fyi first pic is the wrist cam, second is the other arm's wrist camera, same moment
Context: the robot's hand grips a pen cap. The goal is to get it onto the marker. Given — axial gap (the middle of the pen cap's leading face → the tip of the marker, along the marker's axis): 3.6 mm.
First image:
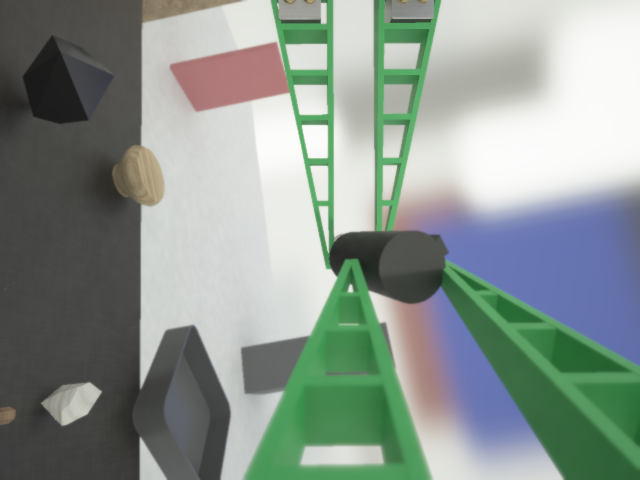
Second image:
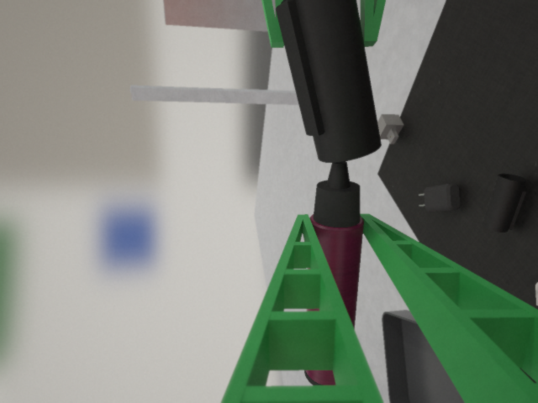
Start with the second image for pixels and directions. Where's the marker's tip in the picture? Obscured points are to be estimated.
x=339, y=162

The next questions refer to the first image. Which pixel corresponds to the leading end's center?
x=354, y=257

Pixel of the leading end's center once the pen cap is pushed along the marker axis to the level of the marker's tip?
x=353, y=257

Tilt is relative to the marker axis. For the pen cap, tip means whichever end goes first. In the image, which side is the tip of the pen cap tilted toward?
Left

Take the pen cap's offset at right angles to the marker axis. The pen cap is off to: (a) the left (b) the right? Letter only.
a

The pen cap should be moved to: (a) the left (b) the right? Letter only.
b

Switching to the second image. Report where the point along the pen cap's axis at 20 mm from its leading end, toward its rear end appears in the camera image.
x=336, y=88

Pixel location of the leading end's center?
x=349, y=152

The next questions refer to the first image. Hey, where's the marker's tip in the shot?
x=359, y=260

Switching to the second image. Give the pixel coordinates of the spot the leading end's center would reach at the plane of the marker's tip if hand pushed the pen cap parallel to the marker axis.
x=348, y=163

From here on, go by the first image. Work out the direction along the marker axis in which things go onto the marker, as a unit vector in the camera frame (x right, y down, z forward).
[0.00, -0.03, 1.00]

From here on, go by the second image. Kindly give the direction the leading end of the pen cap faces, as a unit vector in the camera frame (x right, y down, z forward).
[0.27, 0.90, 0.33]

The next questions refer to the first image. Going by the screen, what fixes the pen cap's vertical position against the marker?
Bring it lower

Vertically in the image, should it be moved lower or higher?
Lower

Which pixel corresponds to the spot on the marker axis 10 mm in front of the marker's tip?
x=362, y=262

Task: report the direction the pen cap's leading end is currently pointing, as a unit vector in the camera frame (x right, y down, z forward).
[-0.27, -0.01, 0.96]

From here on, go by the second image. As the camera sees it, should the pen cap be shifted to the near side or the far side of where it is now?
the far side

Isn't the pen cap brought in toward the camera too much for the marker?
Yes
